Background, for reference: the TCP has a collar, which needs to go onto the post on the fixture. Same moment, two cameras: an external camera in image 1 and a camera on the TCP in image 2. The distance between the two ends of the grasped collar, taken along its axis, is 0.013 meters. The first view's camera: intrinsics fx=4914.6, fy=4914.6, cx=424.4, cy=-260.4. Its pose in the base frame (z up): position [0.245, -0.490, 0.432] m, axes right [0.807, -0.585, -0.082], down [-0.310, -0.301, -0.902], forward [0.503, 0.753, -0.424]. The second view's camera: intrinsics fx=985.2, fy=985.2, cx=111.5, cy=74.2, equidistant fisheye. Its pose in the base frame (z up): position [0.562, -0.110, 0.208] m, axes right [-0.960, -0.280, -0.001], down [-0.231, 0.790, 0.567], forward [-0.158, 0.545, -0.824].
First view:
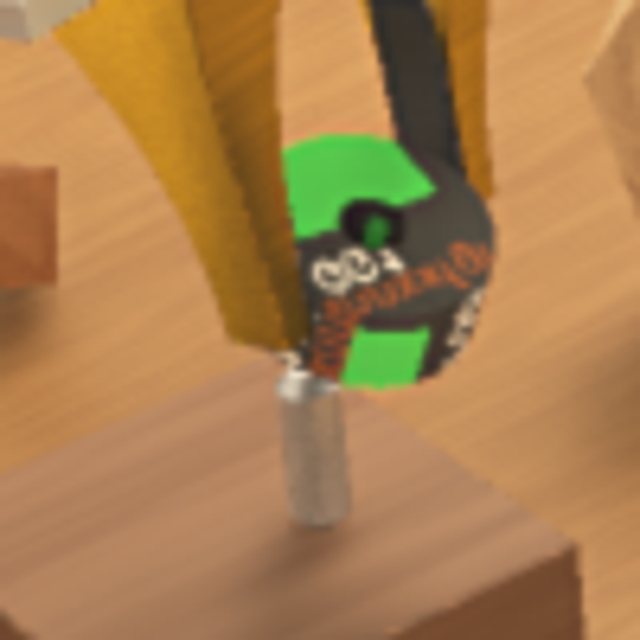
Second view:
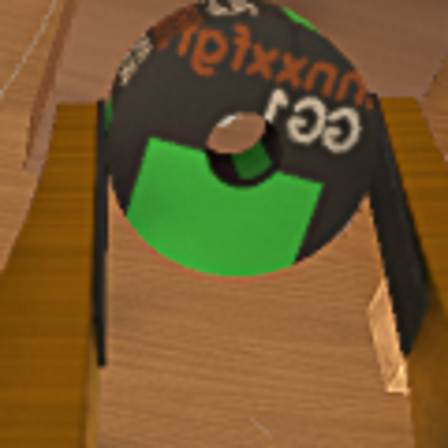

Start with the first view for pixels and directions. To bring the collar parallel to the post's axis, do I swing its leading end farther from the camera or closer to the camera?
Closer
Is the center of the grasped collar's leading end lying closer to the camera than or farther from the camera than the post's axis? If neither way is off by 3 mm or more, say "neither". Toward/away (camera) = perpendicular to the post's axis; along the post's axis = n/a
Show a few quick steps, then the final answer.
The first view: leading end at [352, 297], post at [305, 369]
The second view: leading end at [230, 119], post at [219, 112]
Let g be the gap along the axis, d the offset away from the first view's camera, and s the offset to the right in the first view
s ≈ 6.8 mm
In the first view it looks 8.3 mm out along the axis: 0.85 g + 0.53 d = 8.3
In the second view it looks 1.2 mm across the axis (right is positive): -0.85 d - 0.53 s = 1.2
Solving: g = 13.3 mm, d = -5.7 mm
Answer: Closer
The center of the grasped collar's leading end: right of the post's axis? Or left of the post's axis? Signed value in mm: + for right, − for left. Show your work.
Leading end at [352, 297], post at [305, 369]
Gap along the axis ≈ 13.3 mm
Pushed straight on, it lands at [361, 387]
Its miss has a component of 53.6 px right
Scale that way ≈ 7.88 px/mm
Offset = 53.6 / 7.88 = 6.8 mm
Answer: 6.8
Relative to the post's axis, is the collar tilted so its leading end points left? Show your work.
Leading end at [352, 297]
10 mm back along its center line: [367, 241]
If it were straight, that would be at [344, 228]
The difference has a component of 21.3 px right
At about 8.05 px/mm, that's 21.3 / 8.05 = 2.6 mm
Its back end leans asin(2.6 / 10) = 15° that way, so its leading end points left
Answer: Yes
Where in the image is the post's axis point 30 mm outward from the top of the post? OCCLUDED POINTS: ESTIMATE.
[283, 165]
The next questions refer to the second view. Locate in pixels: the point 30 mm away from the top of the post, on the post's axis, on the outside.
[240, 262]
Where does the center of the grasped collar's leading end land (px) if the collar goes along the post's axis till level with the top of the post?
[221, 61]
